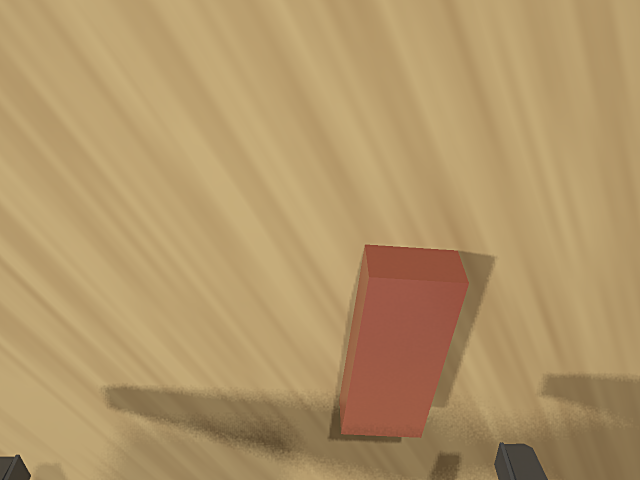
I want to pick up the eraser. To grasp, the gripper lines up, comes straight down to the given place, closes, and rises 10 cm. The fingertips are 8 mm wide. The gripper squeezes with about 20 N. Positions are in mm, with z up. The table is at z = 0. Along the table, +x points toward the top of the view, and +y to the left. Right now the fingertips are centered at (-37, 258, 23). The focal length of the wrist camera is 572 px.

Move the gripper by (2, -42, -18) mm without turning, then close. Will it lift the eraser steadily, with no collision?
Yes
